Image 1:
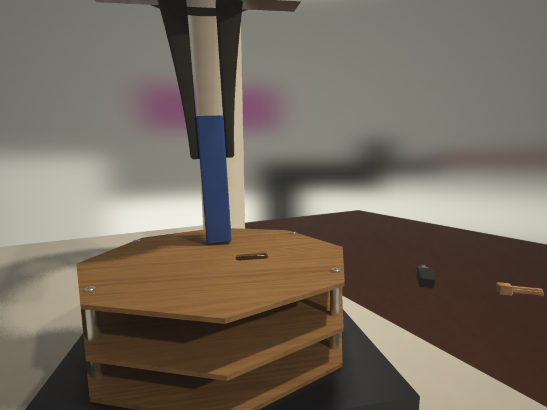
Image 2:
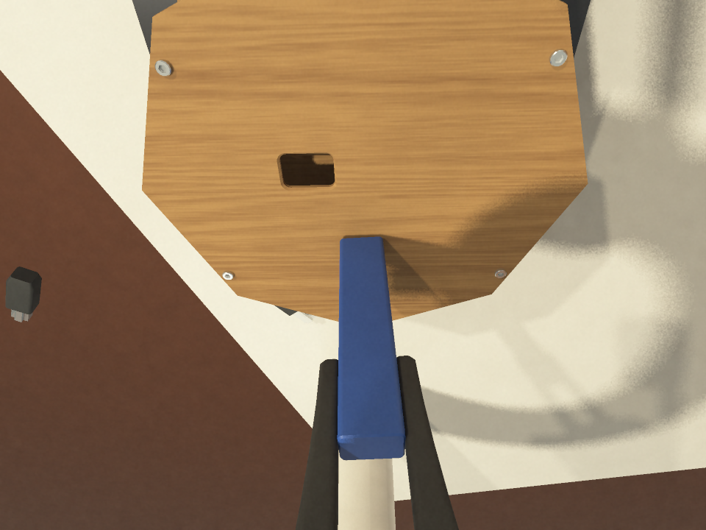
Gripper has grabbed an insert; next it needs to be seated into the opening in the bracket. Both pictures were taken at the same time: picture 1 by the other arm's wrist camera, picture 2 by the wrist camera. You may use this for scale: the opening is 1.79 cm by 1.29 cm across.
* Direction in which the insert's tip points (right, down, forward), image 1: [0.03, 0.98, 0.21]
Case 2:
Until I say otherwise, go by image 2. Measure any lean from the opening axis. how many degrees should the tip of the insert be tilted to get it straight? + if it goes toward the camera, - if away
+4°
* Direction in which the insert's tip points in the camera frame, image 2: [-0.02, -0.63, 0.78]
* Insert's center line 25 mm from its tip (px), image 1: (216, 203)
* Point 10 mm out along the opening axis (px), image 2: (304, 188)
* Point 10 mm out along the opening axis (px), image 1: (250, 238)
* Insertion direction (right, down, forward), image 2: [0.02, -0.68, 0.73]
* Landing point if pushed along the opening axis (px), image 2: (361, 245)
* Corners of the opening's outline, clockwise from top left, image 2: (278, 155), (332, 154), (335, 188), (283, 188)
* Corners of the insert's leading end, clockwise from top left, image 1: (207, 239), (229, 236), (231, 241), (207, 243)
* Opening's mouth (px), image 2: (307, 172)
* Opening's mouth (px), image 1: (251, 255)
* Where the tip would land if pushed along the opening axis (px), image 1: (219, 243)
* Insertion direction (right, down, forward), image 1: [0.01, 0.99, 0.14]
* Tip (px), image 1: (219, 240)
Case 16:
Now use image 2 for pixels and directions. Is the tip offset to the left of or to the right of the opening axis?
Right
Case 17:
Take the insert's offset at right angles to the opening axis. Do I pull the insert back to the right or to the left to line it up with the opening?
left
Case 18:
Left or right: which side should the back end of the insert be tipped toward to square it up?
Left
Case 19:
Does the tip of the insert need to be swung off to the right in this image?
Yes.
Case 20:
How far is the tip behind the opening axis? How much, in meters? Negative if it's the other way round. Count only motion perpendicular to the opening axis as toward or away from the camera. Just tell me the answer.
0.0302
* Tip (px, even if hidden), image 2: (361, 248)
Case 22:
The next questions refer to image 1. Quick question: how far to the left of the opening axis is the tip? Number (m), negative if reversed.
0.0195
